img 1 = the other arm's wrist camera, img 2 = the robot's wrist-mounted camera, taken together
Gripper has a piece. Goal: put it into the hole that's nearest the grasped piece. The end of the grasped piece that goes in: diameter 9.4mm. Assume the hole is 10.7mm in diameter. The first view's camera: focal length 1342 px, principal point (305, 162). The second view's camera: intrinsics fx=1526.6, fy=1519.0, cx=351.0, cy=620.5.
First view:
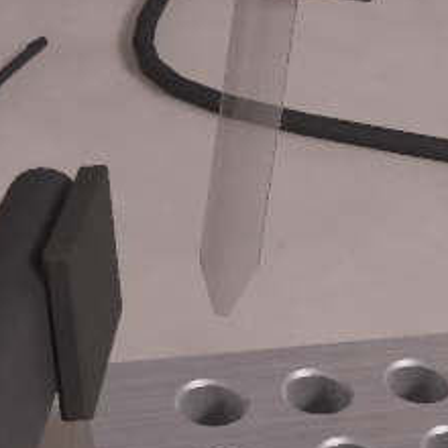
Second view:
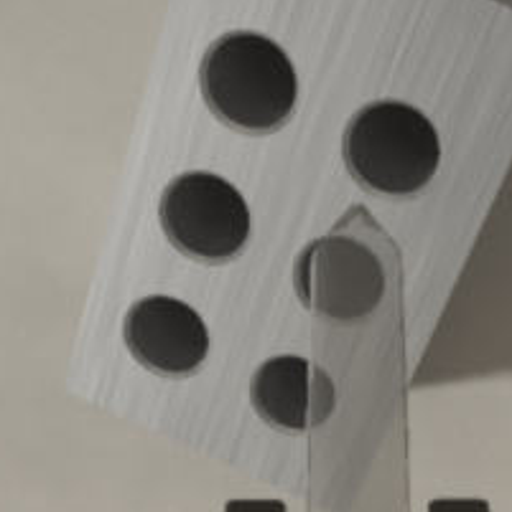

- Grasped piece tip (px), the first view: (221, 314)
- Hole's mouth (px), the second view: (392, 151)
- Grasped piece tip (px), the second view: (356, 212)
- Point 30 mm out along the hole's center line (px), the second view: (324, 259)
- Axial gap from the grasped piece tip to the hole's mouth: 16.9 mm
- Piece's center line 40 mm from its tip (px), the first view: (257, 60)
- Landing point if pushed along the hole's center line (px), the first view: (213, 401)

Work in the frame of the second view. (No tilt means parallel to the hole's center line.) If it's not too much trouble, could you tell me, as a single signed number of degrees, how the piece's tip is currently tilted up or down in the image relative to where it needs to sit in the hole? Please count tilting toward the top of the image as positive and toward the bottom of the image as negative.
+14.2°

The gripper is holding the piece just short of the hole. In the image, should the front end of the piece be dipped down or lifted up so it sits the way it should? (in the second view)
down
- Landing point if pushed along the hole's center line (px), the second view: (393, 155)
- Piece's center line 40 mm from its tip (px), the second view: (357, 489)
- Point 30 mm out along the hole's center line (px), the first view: (225, 243)

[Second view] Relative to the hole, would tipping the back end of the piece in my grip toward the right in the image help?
No

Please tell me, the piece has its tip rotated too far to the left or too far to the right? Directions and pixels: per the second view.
Too far to the left.
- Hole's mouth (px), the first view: (211, 402)

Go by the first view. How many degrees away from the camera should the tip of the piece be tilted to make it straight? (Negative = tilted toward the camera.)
19.8°

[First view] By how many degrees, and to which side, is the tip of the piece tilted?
3.2° to the left

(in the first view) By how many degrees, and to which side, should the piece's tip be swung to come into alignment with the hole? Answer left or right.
3.2 degrees, right
